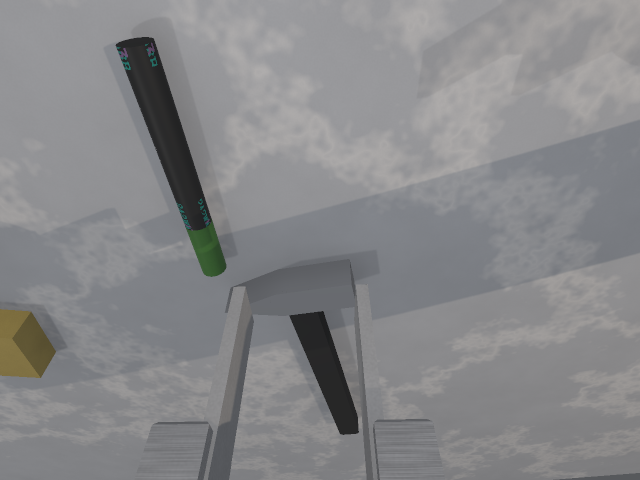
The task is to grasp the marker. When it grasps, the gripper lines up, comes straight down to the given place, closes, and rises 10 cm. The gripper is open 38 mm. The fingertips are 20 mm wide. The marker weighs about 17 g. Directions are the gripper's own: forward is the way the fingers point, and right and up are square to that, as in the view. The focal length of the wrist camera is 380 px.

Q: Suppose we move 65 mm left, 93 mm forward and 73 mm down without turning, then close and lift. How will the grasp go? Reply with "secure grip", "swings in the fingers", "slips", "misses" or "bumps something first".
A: secure grip

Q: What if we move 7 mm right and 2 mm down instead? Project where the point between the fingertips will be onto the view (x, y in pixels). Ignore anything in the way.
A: (321, 307)
